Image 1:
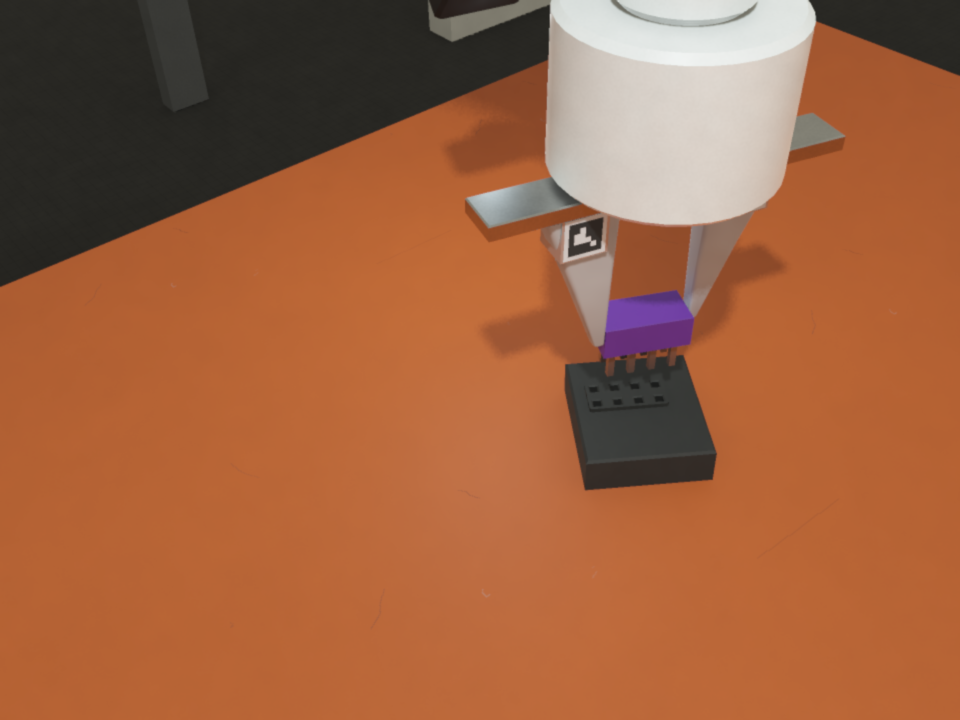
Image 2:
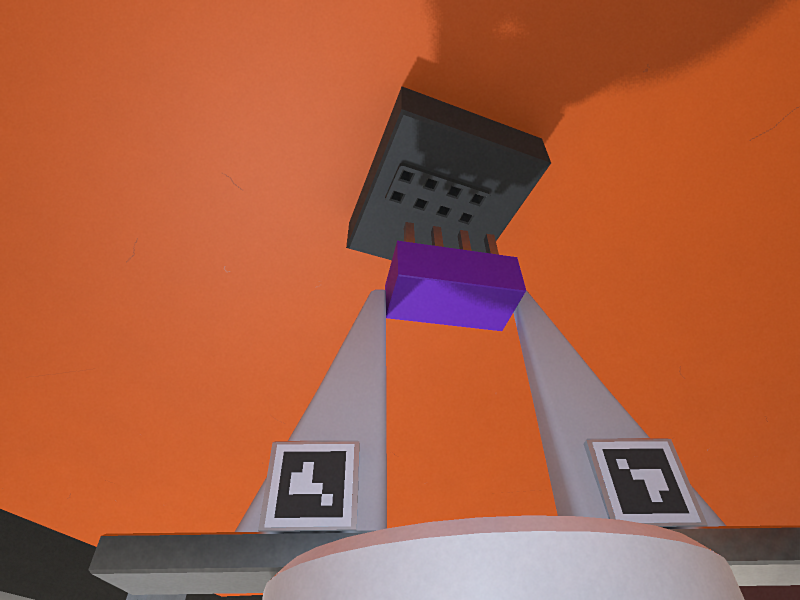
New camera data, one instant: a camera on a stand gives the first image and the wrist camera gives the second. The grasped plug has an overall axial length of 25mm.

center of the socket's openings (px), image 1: (626, 393)
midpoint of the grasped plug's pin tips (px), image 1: (636, 361)
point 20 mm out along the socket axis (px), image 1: (629, 354)
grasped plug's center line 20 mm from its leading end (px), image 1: (641, 320)
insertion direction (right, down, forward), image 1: [0.03, 0.75, 0.66]
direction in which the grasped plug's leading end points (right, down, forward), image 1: [0.01, 0.76, 0.65]
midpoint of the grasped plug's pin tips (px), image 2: (445, 241)
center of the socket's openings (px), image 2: (437, 198)
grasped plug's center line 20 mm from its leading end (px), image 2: (452, 292)
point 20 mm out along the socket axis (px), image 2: (441, 240)
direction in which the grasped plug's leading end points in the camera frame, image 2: [-0.02, -0.74, 0.67]
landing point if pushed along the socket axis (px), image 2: (442, 205)
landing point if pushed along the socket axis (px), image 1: (633, 396)

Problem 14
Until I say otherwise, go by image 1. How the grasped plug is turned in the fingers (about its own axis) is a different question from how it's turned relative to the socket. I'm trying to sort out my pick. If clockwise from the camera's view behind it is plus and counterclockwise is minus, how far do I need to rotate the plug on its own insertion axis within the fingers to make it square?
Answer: -10°

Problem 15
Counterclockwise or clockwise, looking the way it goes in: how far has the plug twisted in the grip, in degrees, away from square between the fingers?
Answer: clockwise, 10 degrees

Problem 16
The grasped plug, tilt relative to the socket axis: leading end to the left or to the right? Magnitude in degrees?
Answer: left, 1°

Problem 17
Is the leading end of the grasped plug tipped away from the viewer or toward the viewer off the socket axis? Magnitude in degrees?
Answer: toward, 1°

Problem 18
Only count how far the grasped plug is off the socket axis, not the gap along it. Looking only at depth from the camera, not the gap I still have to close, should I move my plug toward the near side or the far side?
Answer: Toward the far side.

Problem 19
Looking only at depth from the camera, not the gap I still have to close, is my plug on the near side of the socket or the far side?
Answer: It's on the near side.

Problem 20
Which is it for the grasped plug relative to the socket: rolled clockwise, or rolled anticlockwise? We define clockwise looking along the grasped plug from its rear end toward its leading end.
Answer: anticlockwise

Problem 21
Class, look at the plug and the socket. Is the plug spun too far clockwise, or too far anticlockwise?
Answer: anticlockwise

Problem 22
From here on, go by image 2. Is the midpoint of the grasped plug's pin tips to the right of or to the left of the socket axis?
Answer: right

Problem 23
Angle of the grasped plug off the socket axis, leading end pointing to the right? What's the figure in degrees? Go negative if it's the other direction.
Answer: -2
